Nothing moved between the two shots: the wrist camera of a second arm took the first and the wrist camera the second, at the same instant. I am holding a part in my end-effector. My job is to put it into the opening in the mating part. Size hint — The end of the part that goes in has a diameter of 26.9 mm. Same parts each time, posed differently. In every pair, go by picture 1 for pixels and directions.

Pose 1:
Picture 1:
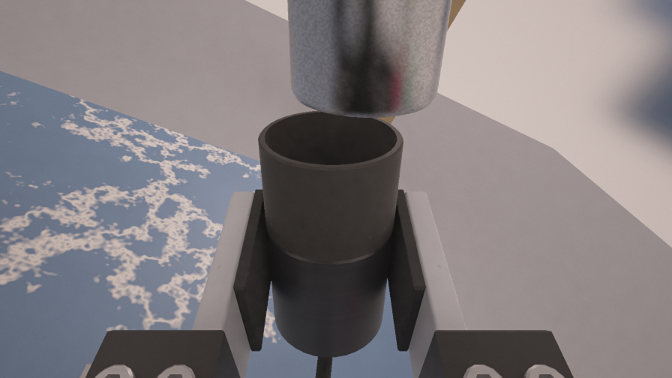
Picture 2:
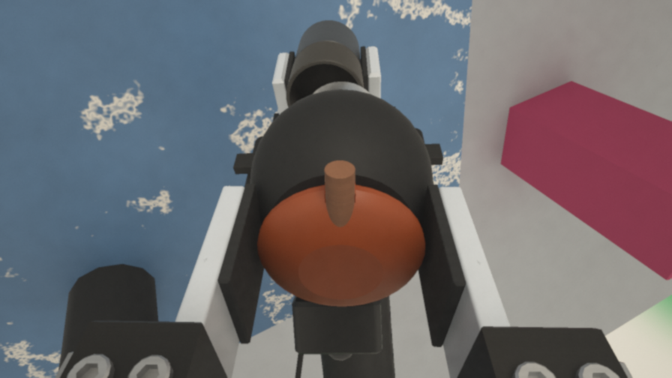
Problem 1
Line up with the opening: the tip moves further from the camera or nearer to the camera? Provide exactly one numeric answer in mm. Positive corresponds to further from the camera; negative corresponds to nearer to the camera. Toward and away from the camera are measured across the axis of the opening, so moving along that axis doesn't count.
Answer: 2.1

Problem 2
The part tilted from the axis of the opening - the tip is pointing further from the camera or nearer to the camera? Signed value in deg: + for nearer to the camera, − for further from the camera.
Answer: 0
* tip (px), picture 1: [362, 93]
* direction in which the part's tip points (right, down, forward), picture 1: [-0.01, 0.86, 0.51]
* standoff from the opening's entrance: 9.4 mm

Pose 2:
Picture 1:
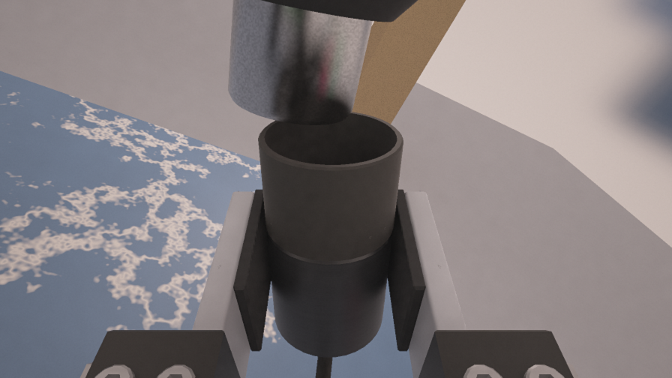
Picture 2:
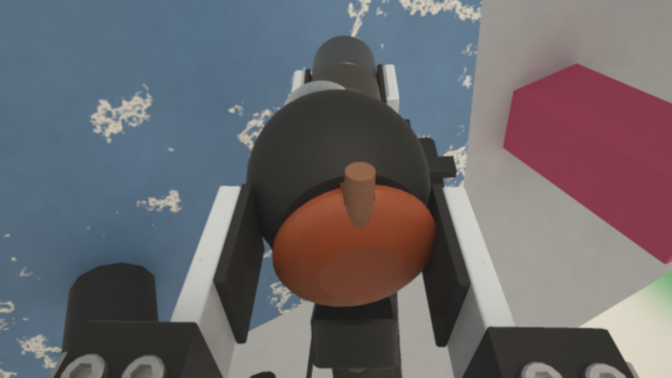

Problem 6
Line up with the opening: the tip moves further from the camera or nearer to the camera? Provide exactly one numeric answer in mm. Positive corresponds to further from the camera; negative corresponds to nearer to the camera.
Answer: -7.8

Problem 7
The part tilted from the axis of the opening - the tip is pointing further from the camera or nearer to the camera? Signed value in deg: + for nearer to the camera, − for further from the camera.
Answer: 1
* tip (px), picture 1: [291, 102]
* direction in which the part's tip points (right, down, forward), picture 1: [-0.19, 0.86, 0.47]
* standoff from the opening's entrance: 4.3 mm

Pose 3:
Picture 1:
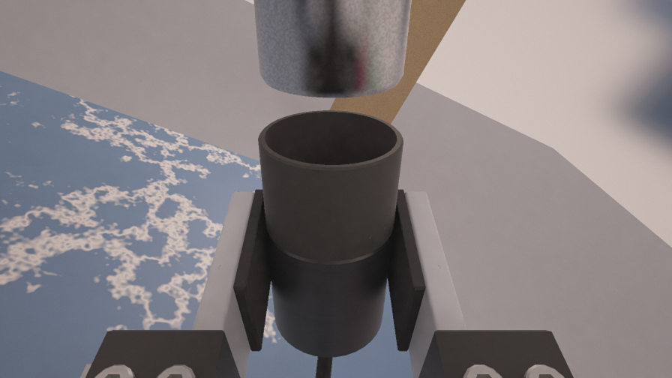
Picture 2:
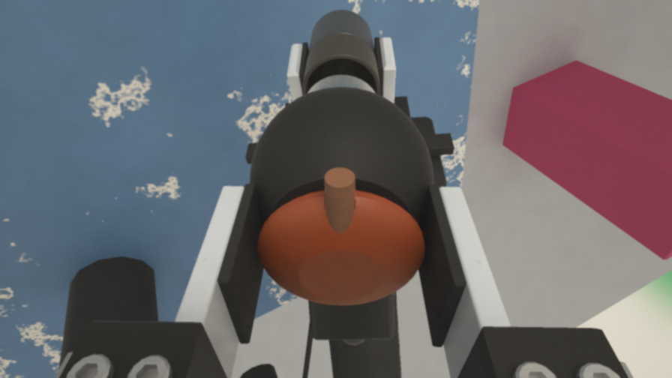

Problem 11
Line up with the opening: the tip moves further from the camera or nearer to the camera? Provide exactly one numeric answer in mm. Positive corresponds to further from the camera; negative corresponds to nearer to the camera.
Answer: 0.0

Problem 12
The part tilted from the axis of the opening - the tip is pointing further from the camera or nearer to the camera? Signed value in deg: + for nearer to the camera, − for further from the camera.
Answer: 0
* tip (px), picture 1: [331, 76]
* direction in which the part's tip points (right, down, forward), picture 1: [-0.01, 0.86, 0.51]
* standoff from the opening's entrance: 11.8 mm
